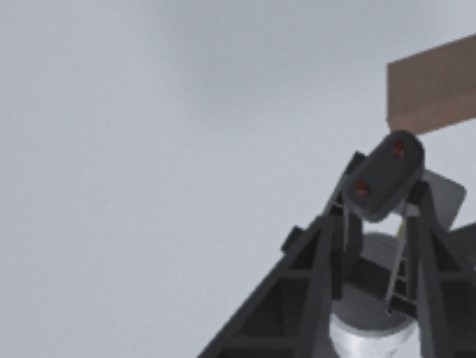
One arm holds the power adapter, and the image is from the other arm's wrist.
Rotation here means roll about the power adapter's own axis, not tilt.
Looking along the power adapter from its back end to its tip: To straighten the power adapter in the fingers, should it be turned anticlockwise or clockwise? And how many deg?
clockwise, 18°
